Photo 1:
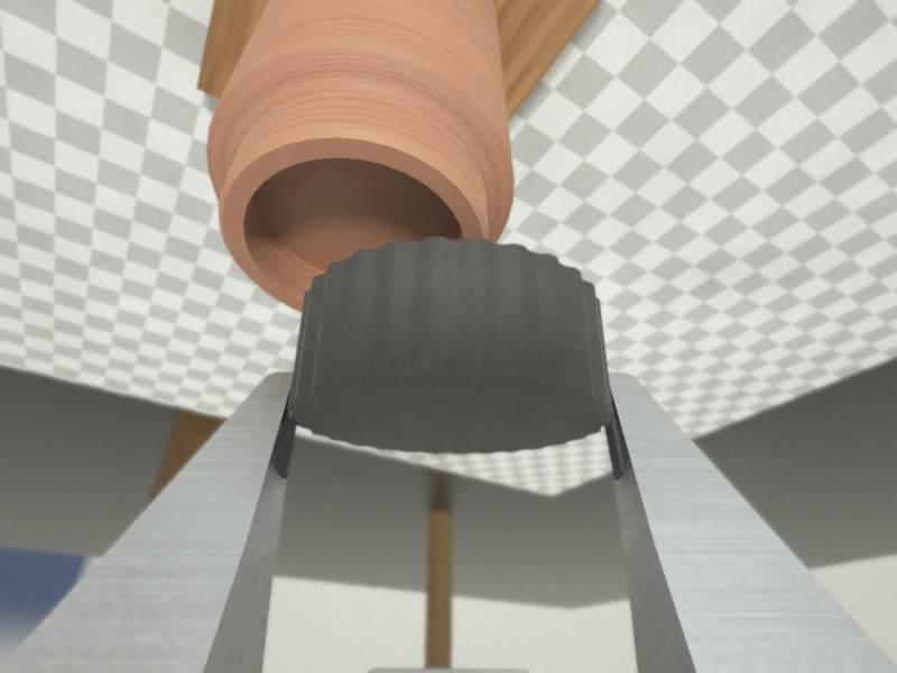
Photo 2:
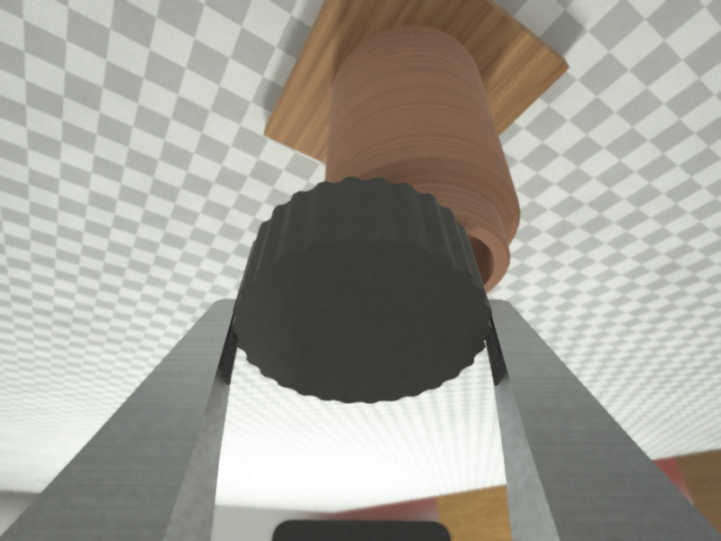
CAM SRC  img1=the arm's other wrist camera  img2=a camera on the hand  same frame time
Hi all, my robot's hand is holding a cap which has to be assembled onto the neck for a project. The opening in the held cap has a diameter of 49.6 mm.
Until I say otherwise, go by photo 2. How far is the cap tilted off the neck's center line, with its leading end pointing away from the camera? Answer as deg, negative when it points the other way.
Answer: 12

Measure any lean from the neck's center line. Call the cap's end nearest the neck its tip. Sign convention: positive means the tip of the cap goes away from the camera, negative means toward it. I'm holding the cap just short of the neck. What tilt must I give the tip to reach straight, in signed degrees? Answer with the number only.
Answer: -12

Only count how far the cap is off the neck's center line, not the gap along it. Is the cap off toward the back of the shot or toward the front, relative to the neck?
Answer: Toward the front

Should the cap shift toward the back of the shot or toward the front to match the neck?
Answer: Toward the back

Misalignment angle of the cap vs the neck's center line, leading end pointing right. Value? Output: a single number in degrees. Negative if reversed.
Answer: -2

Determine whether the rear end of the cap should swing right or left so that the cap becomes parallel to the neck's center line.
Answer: Left

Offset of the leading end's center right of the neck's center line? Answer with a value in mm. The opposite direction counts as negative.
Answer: -16.0

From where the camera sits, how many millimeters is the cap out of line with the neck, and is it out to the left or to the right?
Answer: 16.0 mm, to the left
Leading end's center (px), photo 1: [451, 319]
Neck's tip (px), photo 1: [357, 251]
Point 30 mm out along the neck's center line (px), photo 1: [334, 398]
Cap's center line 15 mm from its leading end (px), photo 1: [450, 395]
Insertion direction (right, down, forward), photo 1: [0.00, -0.81, 0.58]
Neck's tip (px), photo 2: [422, 274]
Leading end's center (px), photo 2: [361, 273]
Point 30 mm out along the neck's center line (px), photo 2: [433, 377]
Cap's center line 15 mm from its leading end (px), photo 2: [361, 319]
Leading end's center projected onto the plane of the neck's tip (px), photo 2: [361, 250]
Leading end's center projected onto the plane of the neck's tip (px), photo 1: [451, 290]

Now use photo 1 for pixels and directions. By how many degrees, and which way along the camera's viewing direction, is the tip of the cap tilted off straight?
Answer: 12° toward the camera

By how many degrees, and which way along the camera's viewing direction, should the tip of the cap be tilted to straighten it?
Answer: 12° away from the camera
